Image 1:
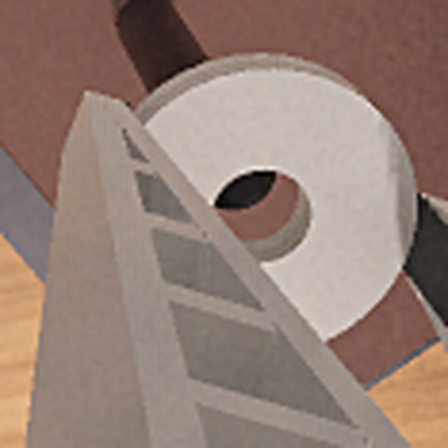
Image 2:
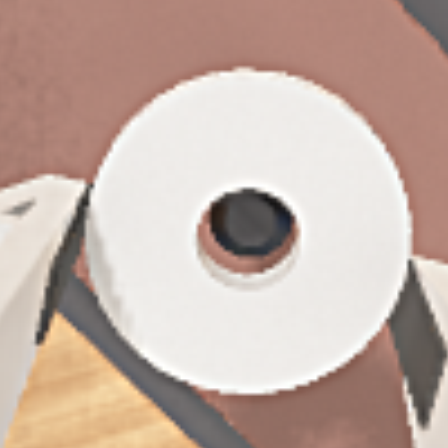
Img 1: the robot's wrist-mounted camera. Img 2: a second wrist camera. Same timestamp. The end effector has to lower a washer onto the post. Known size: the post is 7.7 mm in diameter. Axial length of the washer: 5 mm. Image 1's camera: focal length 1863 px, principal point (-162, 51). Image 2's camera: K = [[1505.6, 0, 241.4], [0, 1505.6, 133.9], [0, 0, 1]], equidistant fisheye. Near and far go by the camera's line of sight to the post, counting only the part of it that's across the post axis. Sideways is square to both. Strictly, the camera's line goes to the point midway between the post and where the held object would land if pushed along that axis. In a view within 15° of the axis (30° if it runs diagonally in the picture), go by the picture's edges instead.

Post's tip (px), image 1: (239, 178)
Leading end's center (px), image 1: (249, 196)
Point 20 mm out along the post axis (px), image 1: (288, 262)
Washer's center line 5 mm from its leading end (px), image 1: (260, 216)
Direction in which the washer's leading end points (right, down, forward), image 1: [0.00, -0.28, 0.96]
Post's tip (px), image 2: (250, 221)
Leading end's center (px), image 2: (247, 225)
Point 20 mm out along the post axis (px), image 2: (252, 283)
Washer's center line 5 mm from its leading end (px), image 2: (248, 239)
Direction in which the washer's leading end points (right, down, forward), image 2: [0.00, -0.18, 0.98]
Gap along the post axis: 3.4 mm
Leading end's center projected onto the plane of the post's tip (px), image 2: (247, 216)
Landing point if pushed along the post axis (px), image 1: (241, 183)

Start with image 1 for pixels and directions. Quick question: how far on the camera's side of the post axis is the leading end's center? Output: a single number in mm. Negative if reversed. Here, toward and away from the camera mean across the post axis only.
-0.6

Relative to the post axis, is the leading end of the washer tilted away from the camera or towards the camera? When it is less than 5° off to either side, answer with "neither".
neither
